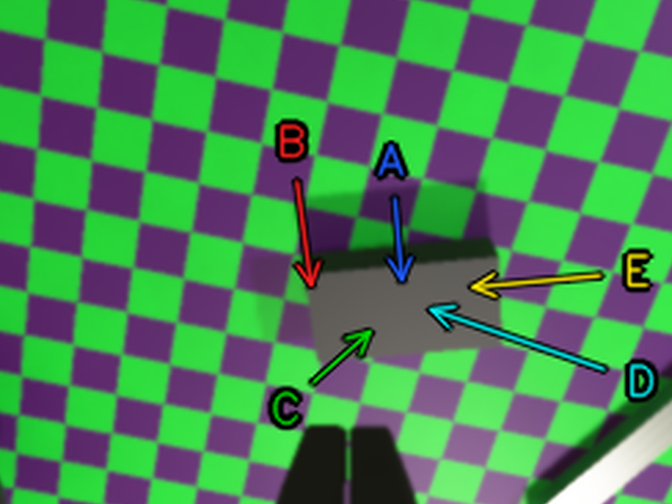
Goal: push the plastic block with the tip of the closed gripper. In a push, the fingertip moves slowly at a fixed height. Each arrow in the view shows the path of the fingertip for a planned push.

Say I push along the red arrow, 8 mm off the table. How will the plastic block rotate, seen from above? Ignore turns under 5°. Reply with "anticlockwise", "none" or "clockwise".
anticlockwise
